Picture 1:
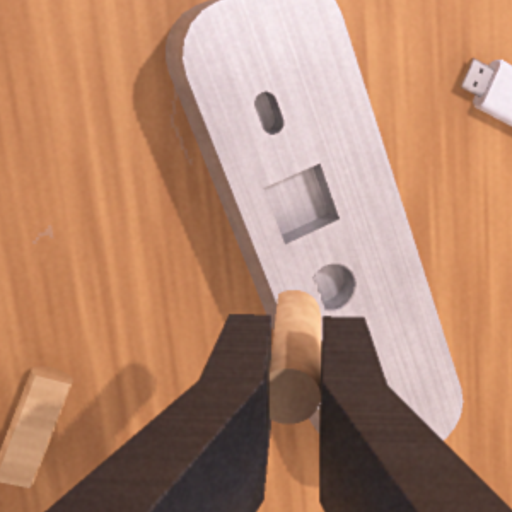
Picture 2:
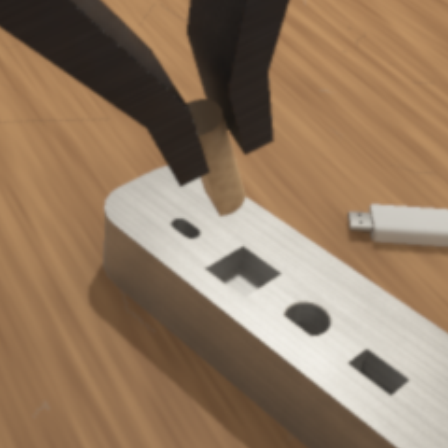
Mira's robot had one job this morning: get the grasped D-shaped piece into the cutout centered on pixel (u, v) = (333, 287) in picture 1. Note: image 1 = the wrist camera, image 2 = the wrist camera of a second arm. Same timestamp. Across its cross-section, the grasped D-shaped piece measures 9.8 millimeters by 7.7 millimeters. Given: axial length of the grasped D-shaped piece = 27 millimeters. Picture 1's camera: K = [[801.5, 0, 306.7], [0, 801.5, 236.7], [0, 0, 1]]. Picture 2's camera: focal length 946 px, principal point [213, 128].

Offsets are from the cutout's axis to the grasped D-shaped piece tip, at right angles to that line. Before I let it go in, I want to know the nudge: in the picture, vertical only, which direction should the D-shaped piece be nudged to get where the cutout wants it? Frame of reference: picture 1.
Down
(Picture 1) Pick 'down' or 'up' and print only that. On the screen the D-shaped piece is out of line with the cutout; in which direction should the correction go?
down
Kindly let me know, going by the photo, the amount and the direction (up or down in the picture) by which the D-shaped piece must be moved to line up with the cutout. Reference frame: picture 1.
Down, 8.3 mm
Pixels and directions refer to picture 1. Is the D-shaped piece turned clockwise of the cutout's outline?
Yes.
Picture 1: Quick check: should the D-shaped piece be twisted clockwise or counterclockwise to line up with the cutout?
counterclockwise
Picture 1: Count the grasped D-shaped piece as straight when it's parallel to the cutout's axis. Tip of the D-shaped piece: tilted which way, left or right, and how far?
20.1° to the right
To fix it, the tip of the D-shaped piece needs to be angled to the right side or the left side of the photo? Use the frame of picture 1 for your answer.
It needs to be angled to the left side.
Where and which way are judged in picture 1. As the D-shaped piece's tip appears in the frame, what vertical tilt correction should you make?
Tip tilted down
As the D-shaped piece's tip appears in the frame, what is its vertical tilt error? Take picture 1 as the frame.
Tip tilted up
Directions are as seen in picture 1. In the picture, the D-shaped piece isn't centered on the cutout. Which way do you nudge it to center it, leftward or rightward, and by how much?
Rightward, 22.0 mm
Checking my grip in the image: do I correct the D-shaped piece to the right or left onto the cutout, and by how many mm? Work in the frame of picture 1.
Right, 22.0 mm
